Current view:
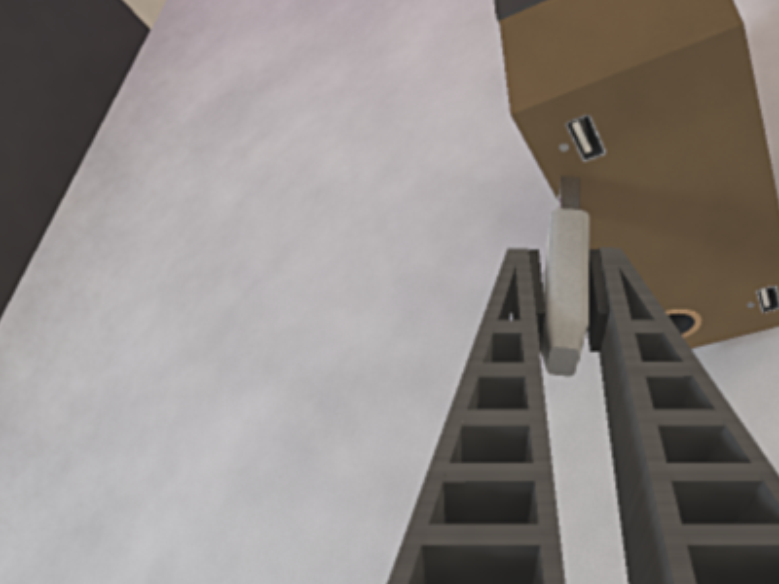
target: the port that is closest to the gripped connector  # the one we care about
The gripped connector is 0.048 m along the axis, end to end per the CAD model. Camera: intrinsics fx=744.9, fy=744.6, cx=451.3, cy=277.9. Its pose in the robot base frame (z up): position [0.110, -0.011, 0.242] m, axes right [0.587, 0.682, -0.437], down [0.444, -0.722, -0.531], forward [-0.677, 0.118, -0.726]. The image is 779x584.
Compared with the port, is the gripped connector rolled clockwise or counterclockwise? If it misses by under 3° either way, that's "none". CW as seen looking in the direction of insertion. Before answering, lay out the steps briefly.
Across its leading end, its midline runs from (558, 193) to (577, 195)
Matched to the port, that would run from (559, 196) to (577, 192)
So it's rolled about 25° clockwise
Answer: clockwise

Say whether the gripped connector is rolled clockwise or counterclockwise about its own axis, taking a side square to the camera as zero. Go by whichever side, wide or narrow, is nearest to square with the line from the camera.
clockwise

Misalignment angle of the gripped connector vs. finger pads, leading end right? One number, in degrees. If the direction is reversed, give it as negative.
7

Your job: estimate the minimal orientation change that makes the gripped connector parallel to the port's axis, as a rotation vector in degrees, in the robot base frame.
[4, 5, 7]

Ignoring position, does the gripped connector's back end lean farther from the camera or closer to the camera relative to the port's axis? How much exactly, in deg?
closer, 5°

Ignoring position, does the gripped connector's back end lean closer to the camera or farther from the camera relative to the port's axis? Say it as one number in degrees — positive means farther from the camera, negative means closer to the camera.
-5

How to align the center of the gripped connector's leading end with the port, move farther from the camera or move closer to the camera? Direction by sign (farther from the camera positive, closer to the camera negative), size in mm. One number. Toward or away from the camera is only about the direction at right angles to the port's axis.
-15.8

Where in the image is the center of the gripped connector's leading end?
(568, 194)

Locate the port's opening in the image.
(586, 138)

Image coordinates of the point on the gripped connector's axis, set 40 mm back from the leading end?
(563, 330)

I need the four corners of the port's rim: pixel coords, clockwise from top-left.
(566, 123), (588, 115), (604, 153), (584, 160)

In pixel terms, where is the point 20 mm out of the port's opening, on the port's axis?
(600, 205)

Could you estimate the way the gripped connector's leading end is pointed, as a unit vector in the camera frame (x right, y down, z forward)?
[0.12, -0.76, 0.63]

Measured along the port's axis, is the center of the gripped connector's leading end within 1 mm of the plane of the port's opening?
yes

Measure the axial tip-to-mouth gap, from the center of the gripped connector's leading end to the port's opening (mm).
0.7 mm

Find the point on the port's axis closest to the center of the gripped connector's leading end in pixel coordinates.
(586, 140)

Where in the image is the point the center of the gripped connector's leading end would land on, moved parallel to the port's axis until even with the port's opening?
(567, 192)

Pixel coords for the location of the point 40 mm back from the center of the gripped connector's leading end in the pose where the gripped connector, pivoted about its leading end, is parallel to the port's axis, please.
(593, 336)
